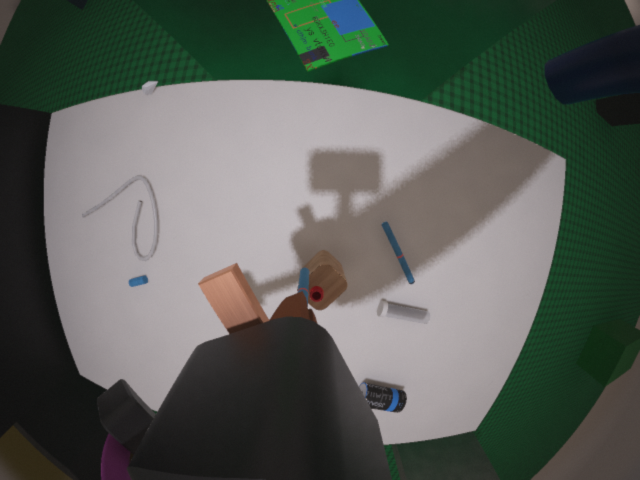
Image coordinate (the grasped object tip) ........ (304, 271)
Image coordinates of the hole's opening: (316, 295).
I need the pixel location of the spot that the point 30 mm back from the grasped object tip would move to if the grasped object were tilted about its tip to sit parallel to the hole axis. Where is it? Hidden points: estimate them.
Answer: (302, 285)
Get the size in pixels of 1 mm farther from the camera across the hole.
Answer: 1.1
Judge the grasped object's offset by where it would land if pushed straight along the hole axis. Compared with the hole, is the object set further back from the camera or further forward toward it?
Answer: Further forward
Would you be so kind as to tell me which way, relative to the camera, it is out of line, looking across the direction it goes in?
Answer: Toward the camera
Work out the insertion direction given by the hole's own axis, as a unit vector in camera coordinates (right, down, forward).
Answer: [-0.01, -0.20, 0.98]
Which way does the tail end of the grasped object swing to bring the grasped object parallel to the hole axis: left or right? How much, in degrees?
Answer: left, 1 deg
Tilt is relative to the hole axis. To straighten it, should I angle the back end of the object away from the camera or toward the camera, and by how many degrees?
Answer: Toward the camera, 3 degrees
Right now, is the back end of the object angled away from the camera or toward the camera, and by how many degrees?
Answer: Away from the camera, 3 degrees
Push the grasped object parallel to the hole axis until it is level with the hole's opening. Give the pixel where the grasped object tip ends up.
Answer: (304, 270)
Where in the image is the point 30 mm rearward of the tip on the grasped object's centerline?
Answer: (303, 287)
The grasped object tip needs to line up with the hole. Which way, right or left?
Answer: right
